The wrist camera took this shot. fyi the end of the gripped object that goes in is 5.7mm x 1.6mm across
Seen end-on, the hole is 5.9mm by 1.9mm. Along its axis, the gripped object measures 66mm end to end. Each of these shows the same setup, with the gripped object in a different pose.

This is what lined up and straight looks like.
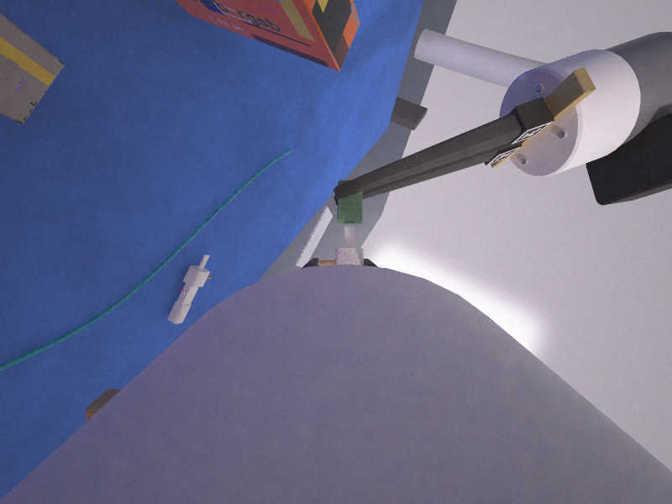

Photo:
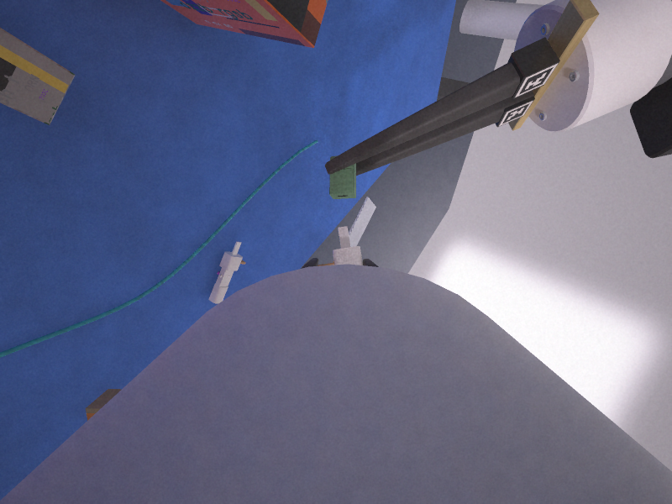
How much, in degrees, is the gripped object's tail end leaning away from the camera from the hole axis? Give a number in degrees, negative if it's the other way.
-2
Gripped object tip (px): (342, 227)
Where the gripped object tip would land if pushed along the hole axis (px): (342, 195)

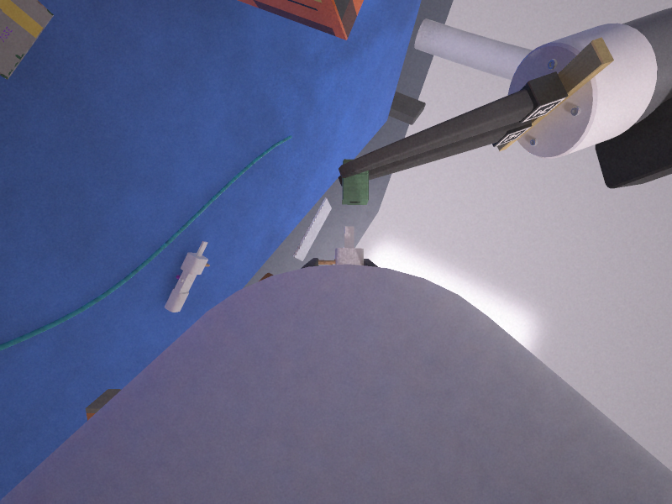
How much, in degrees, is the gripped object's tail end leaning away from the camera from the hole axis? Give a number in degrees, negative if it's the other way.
0
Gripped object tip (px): (349, 226)
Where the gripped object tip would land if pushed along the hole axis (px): (349, 205)
